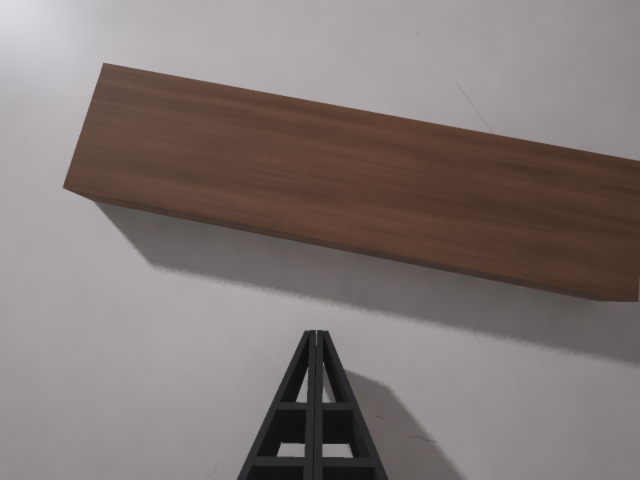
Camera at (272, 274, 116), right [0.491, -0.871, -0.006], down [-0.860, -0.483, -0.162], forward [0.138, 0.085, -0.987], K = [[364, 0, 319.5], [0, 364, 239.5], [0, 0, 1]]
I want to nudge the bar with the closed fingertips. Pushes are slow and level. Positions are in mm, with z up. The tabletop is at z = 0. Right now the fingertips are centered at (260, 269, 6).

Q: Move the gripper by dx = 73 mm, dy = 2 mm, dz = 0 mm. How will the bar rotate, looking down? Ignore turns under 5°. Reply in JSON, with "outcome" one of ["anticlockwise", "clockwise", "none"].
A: {"outcome": "anticlockwise"}

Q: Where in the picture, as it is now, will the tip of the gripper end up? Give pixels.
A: (423, 136)

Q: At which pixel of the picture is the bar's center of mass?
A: (352, 182)

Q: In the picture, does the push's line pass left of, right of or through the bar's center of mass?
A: Right of it
